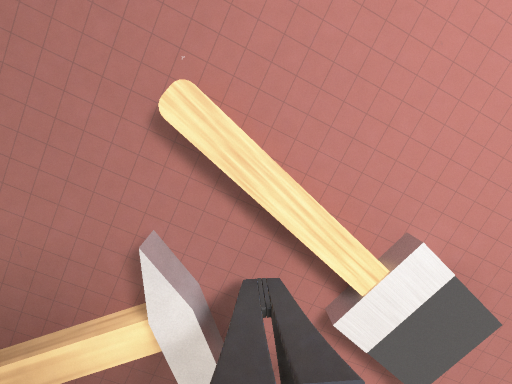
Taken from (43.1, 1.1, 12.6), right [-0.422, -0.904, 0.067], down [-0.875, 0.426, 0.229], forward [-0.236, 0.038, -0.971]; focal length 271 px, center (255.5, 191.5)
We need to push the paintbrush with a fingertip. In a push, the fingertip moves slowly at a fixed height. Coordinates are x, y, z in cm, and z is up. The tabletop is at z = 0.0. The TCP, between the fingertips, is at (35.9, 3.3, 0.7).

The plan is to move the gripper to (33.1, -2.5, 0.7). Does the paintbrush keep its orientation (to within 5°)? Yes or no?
Yes

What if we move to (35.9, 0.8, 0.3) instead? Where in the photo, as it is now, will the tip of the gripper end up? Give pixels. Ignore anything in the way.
(305, 257)
